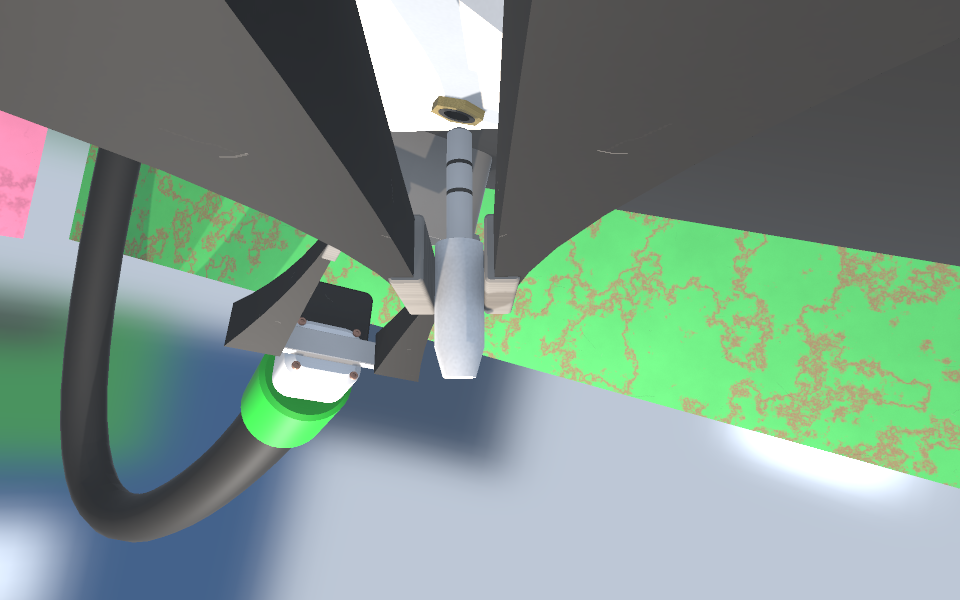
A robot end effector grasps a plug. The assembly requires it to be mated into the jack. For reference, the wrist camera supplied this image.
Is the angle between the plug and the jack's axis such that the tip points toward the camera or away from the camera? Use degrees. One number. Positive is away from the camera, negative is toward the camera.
15

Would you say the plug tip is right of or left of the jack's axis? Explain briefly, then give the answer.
Tip at (459, 131), jack at (456, 115)
Gap along the axis ≈ 4.1 mm
Pushed straight in, it lands at (463, 115)
Its miss has a component of 6.2 px right
Scale that way ≈ 3.97 px/mm
Offset = 6.2 / 3.97 = 1.6 mm
Answer: Right

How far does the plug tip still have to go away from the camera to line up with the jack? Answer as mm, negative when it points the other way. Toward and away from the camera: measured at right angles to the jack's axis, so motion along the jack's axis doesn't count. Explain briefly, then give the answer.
Tip at (459, 131), jack at (456, 115)
Gap along the axis ≈ 4.1 mm
Pushed straight in, it lands at (463, 115)
Its miss has a component of 2.0 px toward the camera
Scale that way ≈ 1.13 px/mm
Offset = 2.0 / 1.13 = 1.8 mm
Answer: 1.8

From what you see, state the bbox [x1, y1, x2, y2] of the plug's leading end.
[450, 127, 468, 135]

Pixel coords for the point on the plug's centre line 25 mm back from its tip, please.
(459, 225)
